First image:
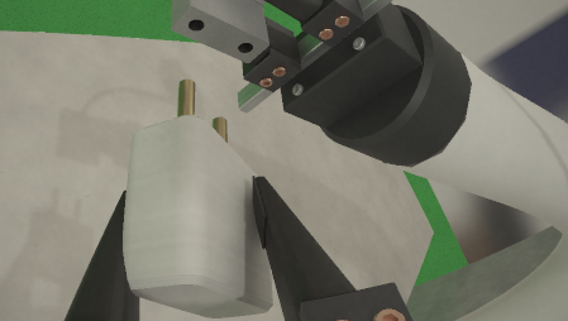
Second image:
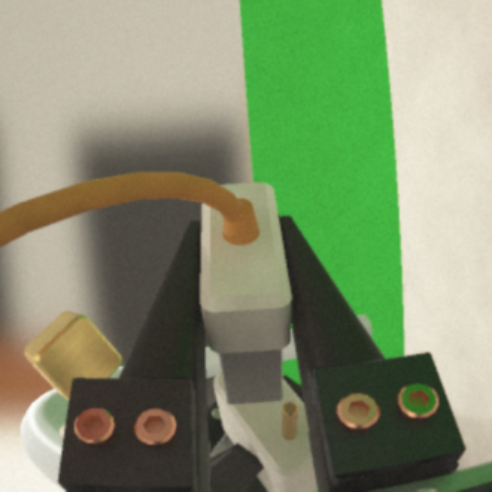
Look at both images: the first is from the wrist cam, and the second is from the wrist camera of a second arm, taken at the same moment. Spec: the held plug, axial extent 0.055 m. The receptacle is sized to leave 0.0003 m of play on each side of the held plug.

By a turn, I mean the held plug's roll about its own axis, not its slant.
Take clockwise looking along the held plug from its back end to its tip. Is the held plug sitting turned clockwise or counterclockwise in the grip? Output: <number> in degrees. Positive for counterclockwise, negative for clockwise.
27

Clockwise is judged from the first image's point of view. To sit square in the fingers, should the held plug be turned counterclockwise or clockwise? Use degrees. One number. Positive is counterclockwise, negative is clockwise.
-27

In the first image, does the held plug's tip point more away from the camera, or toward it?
Away

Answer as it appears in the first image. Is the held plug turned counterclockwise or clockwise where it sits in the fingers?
Counterclockwise

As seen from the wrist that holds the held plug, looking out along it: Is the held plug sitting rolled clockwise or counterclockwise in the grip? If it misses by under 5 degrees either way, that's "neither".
Counterclockwise
